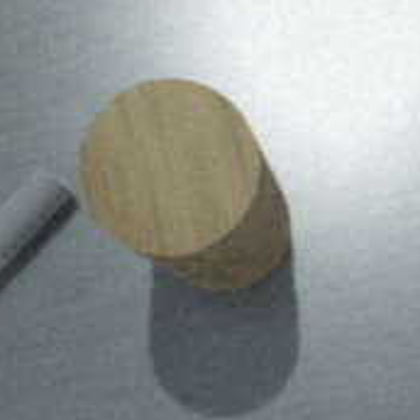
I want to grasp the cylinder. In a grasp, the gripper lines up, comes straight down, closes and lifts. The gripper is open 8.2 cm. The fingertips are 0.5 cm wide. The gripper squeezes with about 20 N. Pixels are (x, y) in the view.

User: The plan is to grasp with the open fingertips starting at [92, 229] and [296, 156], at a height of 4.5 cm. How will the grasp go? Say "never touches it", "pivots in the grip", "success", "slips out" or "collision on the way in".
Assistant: success
